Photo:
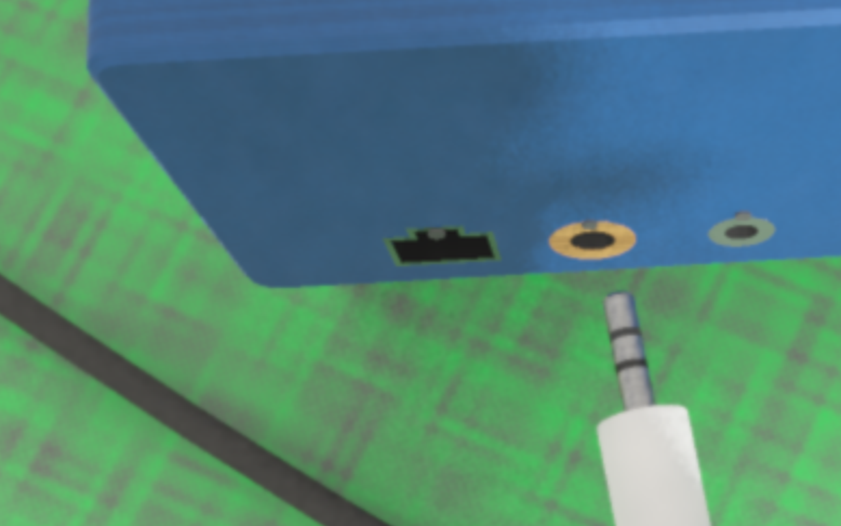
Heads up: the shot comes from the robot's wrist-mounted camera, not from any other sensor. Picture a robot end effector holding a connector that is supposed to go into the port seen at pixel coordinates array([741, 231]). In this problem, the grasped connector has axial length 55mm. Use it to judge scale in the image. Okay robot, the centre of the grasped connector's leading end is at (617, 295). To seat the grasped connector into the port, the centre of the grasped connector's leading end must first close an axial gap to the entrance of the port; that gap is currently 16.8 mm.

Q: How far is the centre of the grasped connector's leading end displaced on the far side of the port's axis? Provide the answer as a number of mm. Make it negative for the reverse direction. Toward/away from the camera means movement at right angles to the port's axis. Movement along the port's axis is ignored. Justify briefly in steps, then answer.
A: Tip at (617, 295), port at (741, 231)
Gap along the axis ≈ 16.8 mm
Pushed straight in, it lands at (609, 151)
Its miss has a component of 88.9 px closer to the camera
Scale that way ≈ 3.88 px/mm
Offset = 88.9 / 3.88 = 22.9 mm
=> -22.9
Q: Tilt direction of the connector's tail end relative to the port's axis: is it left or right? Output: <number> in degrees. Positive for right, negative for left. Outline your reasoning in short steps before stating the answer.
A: Tip at (617, 295)
20 mm back along its center line: (653, 474)
If it were straight, that would be at (627, 475)
The difference has a component of 25.6 px right
At about 9.56 px/mm, that's 25.6 / 9.56 = 2.7 mm
Its tail end leans asin(2.7 / 20) = 8° that way, so its tip points left
=> 8
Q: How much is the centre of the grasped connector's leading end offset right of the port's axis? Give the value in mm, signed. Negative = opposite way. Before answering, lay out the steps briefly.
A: Tip at (617, 295), port at (741, 231)
Gap along the axis ≈ 16.8 mm
Pushed straight in, it lands at (609, 151)
Its miss has a component of 126.1 px left
Scale that way ≈ 8.52 px/mm
Offset = 126.1 / 8.52 = 14.8 mm
=> -14.8
